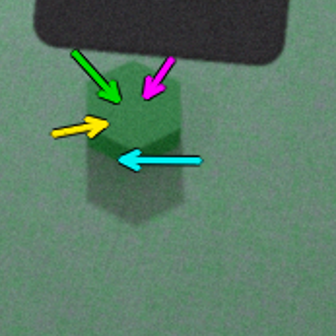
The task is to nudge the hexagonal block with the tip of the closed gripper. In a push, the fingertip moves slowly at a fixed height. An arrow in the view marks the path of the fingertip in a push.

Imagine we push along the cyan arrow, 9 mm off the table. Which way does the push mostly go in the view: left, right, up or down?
left

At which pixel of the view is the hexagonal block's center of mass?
(133, 113)

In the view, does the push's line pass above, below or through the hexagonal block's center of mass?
Below it

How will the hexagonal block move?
It slides, and turns clockwise by about 25° (seen from above).
